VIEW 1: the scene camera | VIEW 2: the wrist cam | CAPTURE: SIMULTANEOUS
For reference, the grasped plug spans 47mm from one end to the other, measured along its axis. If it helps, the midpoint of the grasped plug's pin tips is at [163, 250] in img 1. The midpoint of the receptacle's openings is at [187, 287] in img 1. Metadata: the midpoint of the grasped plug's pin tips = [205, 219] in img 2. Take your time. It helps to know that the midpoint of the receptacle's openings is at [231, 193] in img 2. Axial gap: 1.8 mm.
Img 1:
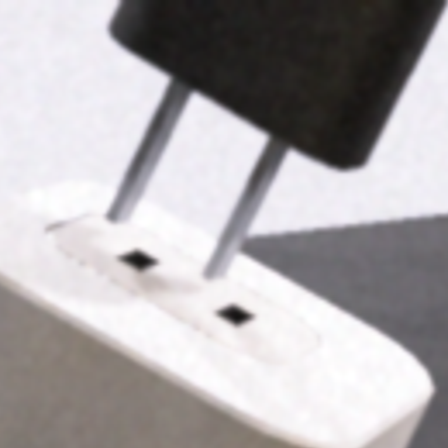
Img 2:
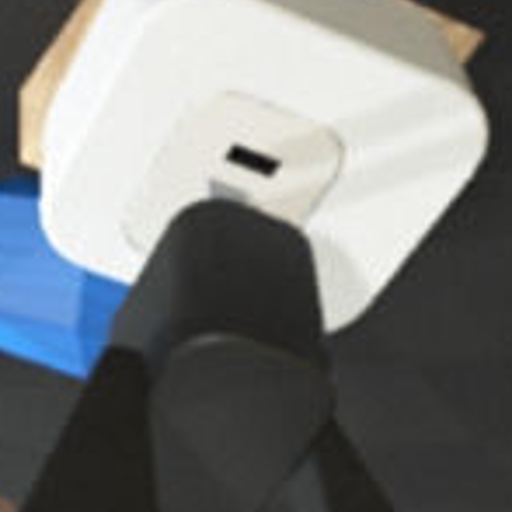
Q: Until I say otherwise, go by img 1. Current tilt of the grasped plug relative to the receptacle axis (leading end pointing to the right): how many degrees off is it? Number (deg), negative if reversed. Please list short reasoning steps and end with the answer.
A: Leading end at [163, 250]
20 mm back along its center line: [241, 91]
If it were straight, that would be at [234, 90]
The difference has a component of 7.1 px to the right
At about 9.15 px/mm, that's 7.1 / 9.15 = 0.8 mm
Its rear end leans asin(0.8 / 20) = 2° that way, so its leading end points to the left
Answer: -2
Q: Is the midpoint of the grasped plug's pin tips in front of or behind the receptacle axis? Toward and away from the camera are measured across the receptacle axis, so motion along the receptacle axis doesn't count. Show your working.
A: Img 1: leading end at [163, 250], receptacle at [187, 287]
Img 2: leading end at [205, 219], receptacle at [231, 193]
Let g be the gap along the axis, d the offset away from img 1's camera, and s the offset to the right in img 1
s ≈ -4.1 mm
In img 1 it looks 2.6 mm out along the axis: 0.96 g + 0.27 d = 2.6
In img 2 it looks -4.4 mm across the axis (right is positive): -0.92 d + 0.39 s = -4.4
Solving: g = 1.9 mm, d = 3.0 mm
Answer: behind
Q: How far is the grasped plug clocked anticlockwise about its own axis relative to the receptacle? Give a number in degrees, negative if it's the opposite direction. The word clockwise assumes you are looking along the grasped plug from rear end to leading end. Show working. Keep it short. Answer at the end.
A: Across its leading end, its midline runs from [110, 219] to [217, 282]
Matched to the receptacle, that would run from [110, 219] to [216, 282]
So it's rolled about 1° anticlockwise
Answer: 1
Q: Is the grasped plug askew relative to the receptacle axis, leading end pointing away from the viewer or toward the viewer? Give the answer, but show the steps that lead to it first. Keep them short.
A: If it were straight, the grasped plug would be seen about 75° from end-on
It's seen about 79° from end-on
Its rear end leans 79 - 75 = 4° away from the viewer, so its leading end points toward the viewer
Answer: toward
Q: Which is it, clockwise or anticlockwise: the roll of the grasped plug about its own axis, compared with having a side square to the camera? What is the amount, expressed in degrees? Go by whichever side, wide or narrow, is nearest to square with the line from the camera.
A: clockwise, 12 deg
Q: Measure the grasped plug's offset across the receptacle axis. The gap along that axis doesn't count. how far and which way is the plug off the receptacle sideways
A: 4.1 mm left
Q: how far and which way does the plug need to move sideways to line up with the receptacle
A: 4.1 mm right
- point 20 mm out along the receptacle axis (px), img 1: [258, 127]
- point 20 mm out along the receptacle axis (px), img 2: [245, 280]
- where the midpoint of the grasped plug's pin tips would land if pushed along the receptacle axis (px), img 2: [204, 212]
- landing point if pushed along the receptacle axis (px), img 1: [157, 264]
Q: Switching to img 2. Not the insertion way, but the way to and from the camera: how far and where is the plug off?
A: 2.7 mm too far from the camera
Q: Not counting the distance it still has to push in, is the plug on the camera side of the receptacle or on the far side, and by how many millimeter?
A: On the far side, 2.7 mm.
